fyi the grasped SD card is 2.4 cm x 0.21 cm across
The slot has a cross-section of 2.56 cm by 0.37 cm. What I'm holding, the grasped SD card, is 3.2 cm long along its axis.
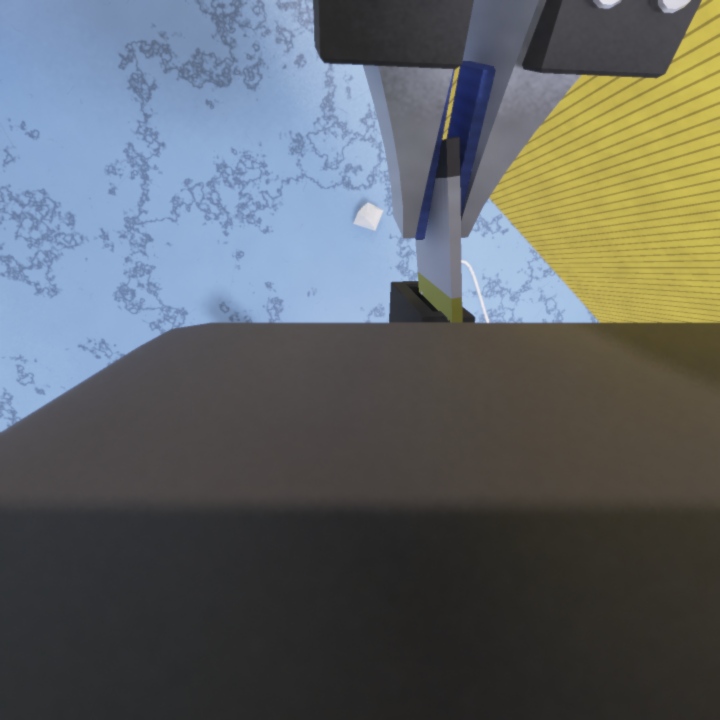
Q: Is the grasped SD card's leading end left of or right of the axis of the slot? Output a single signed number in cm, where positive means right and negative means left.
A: 0.29

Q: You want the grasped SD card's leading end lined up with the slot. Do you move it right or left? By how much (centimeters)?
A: 0.29 cm left

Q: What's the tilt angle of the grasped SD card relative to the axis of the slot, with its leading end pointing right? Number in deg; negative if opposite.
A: 8

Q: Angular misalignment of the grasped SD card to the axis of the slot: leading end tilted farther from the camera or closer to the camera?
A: Farther

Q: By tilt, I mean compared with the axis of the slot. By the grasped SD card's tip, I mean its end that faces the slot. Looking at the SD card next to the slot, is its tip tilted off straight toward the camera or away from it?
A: Its tip is tilted off away from the camera.

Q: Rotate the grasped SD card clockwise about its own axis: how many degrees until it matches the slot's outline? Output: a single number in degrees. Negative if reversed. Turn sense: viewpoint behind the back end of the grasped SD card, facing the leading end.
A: 0

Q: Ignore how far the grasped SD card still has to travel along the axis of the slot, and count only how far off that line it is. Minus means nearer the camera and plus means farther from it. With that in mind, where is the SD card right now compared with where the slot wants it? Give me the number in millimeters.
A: -15.0 mm

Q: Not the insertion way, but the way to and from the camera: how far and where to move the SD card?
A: 15.0 mm farther from the camera

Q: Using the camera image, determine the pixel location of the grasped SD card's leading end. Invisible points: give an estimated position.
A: (437, 305)

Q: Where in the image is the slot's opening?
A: (426, 295)

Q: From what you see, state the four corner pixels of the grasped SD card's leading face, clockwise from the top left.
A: (419, 292), (427, 290), (462, 323), (452, 325)

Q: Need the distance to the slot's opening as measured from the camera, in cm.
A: 9.8 cm

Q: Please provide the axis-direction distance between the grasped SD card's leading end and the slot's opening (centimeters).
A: 0.19

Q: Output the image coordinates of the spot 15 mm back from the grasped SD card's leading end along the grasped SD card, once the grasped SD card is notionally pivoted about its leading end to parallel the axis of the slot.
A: (445, 236)

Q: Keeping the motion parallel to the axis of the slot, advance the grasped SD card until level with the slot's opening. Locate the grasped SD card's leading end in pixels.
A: (437, 313)
